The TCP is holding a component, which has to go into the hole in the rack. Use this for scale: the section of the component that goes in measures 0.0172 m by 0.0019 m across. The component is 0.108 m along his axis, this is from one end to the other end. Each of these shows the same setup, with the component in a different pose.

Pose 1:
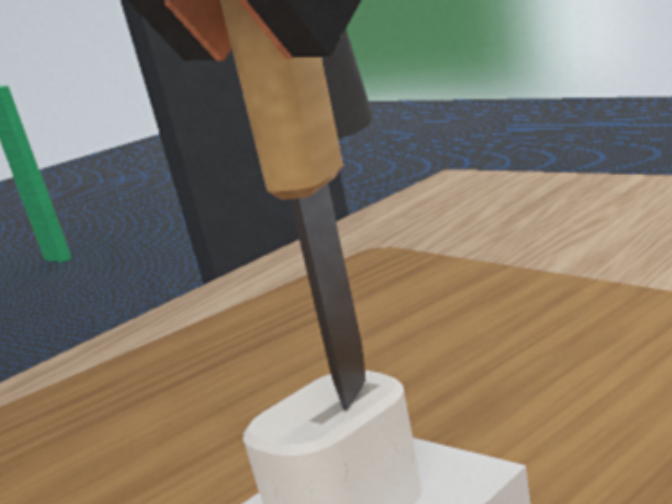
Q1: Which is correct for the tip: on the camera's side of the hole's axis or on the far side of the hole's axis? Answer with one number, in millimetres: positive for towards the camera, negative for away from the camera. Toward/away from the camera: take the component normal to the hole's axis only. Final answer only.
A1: -0.2

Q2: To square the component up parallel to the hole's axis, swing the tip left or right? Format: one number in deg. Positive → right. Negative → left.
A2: 0

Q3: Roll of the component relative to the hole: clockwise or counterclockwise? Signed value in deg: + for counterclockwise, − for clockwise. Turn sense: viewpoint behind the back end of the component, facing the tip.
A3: 26

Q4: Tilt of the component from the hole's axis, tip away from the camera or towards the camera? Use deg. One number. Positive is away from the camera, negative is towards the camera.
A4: -2
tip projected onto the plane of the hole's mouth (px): [356, 399]
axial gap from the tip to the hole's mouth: 1.1 mm

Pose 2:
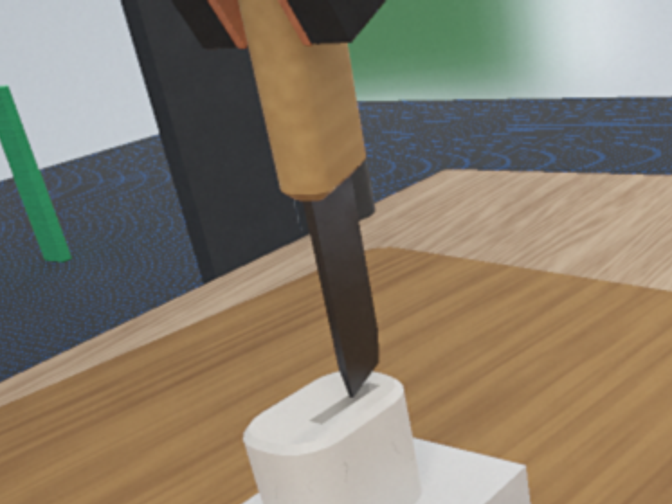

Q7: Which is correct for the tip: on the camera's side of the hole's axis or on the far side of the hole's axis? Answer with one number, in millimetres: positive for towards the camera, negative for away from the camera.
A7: -4.4

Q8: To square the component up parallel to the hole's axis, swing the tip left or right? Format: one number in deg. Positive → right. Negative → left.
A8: 1

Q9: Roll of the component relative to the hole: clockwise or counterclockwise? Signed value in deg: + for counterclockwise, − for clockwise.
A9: 17

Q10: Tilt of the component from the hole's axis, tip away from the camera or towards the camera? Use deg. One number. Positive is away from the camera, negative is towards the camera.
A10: 7
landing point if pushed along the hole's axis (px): [367, 389]
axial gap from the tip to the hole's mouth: 2.5 mm

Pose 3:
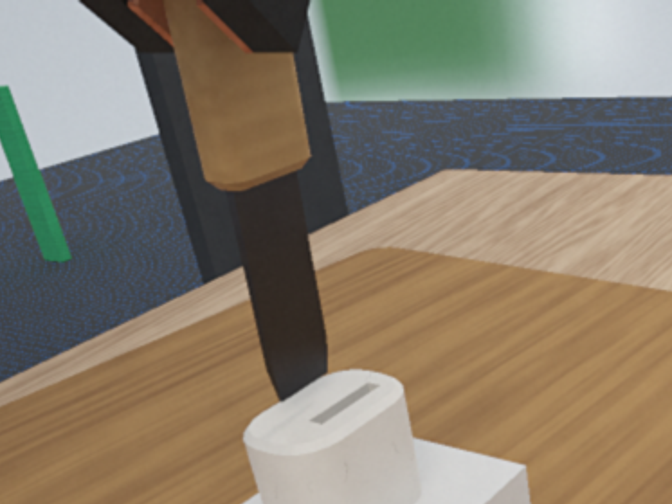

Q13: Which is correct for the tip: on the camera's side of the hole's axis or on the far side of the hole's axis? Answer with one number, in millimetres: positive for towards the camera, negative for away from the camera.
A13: -2.8

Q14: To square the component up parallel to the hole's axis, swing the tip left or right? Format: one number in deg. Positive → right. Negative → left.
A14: 2

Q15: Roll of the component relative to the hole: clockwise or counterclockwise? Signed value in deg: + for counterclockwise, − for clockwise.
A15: 3

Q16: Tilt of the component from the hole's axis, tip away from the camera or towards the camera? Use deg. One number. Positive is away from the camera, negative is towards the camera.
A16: 2
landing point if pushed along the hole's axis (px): [309, 405]
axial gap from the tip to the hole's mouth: 4.5 mm

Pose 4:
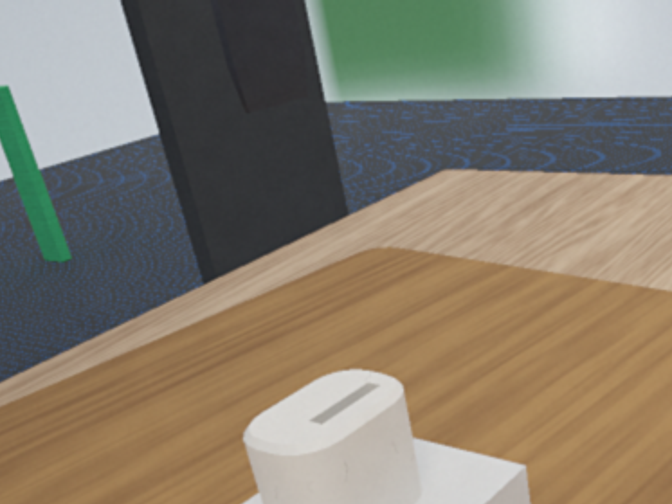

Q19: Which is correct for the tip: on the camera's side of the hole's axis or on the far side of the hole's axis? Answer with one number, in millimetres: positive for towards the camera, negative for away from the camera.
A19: 0.3

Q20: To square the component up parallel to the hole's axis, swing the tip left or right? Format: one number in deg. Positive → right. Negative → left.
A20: 0

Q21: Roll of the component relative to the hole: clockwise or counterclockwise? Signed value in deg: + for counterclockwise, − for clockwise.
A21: 0

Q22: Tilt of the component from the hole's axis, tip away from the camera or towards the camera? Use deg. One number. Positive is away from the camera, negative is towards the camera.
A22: 0
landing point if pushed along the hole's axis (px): [345, 403]
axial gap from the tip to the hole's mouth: 62.5 mm

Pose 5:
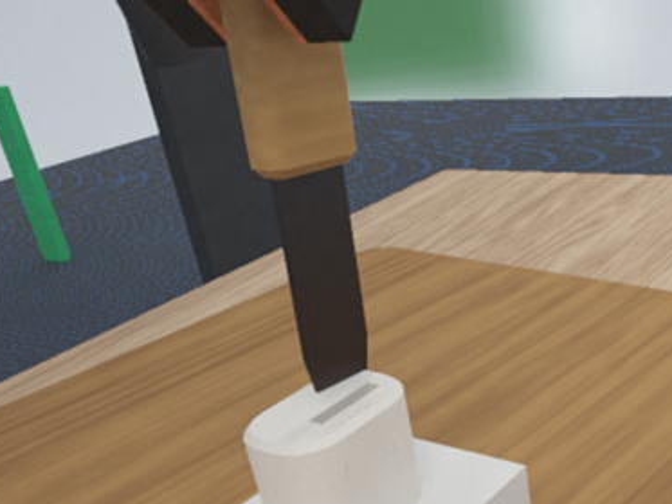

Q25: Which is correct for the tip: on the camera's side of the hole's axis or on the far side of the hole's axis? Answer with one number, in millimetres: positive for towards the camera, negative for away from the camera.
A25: -2.9

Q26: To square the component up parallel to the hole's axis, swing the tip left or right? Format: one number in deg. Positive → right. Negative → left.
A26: 3

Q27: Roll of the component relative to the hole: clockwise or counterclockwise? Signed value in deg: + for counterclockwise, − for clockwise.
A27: -3

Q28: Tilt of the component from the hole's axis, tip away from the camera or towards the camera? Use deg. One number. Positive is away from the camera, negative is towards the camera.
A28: -1
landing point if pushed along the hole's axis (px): [345, 396]
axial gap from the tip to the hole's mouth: 4.0 mm

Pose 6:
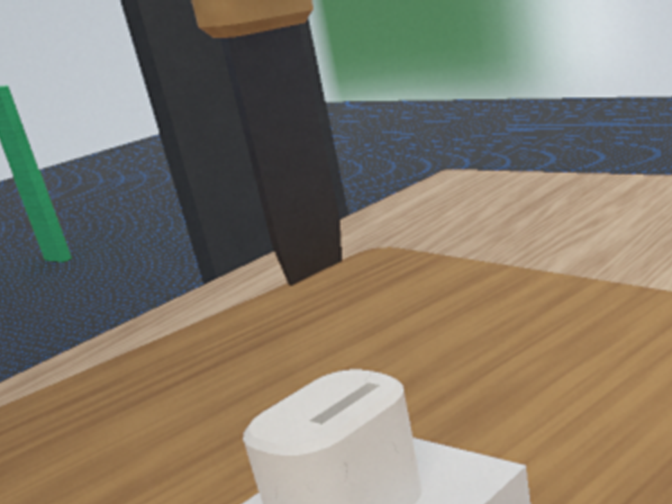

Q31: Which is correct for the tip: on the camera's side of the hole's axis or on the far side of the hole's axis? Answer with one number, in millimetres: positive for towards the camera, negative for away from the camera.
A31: 0.0

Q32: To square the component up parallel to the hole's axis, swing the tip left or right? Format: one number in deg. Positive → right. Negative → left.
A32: 0

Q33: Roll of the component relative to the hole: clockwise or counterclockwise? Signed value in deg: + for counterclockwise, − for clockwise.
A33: 0

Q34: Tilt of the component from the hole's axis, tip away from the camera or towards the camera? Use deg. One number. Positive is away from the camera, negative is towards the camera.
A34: 0
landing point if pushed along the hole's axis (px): [345, 402]
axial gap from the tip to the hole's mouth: 29.8 mm

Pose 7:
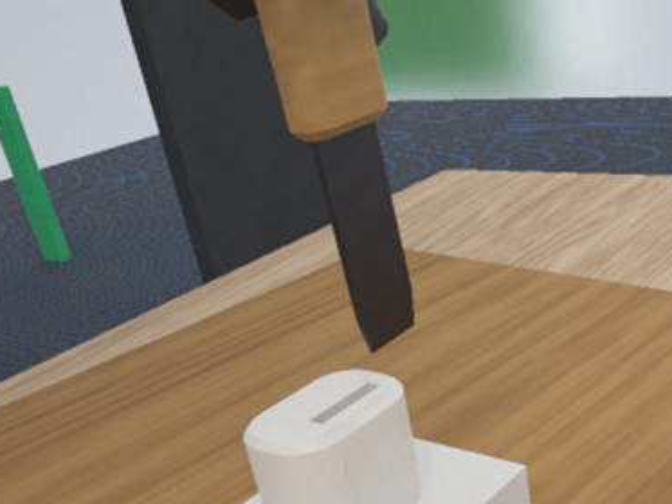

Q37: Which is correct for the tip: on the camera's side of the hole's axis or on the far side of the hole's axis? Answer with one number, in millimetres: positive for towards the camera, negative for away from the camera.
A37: -5.9

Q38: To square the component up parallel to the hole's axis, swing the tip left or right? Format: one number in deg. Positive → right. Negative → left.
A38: -2

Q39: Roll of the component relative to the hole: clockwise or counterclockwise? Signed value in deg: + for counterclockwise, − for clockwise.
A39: 1

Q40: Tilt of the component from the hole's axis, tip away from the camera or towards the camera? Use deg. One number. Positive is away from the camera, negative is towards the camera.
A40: 0
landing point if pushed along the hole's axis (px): [401, 380]
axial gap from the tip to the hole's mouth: 10.3 mm

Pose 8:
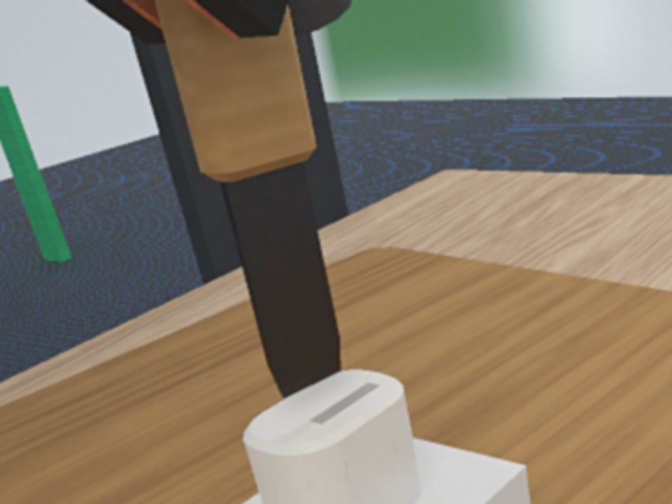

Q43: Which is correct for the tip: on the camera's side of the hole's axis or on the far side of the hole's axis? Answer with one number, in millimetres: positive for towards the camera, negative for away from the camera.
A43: 1.7

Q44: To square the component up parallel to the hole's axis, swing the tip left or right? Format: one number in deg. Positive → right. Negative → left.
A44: 1

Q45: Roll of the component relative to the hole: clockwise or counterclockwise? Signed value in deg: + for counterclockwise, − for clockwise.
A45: -10

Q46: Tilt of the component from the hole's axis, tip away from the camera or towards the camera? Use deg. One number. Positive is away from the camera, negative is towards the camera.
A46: 1
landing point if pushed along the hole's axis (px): [319, 412]
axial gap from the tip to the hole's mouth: 6.7 mm
